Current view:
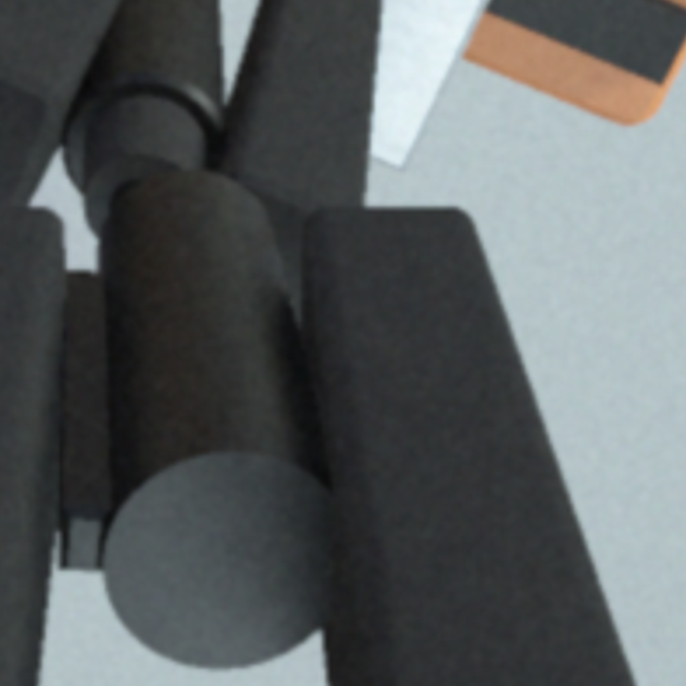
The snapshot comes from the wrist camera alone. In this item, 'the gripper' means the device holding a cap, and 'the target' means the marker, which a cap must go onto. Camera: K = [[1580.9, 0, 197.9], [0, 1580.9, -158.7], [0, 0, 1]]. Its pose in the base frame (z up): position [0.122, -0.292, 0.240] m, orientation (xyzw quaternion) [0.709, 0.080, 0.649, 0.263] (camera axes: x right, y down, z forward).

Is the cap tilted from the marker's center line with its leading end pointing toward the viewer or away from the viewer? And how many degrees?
away, 4.5 degrees
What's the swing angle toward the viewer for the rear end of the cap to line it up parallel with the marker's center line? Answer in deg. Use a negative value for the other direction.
-4.5
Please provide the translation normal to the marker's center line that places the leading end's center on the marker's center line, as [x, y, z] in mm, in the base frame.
[-0.5, -2.3, -2.7]
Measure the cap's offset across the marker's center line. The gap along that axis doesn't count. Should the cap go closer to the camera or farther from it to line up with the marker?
Farther
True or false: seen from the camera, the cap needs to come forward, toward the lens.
False
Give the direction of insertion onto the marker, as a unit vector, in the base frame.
[0.99, 0.00, -0.17]
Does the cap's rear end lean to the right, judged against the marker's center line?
yes
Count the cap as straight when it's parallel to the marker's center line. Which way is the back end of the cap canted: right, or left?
It's canted right.
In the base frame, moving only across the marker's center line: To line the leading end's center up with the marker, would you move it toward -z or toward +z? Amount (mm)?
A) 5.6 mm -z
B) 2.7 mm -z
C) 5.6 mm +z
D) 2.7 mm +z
B
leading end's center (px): [186, 250]
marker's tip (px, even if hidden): [139, 247]
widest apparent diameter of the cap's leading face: 179 px
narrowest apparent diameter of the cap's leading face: 162 px
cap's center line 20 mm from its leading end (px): [207, 408]
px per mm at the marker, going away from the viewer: 11.7
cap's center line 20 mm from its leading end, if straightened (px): [186, 430]
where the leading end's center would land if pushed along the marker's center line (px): [186, 236]
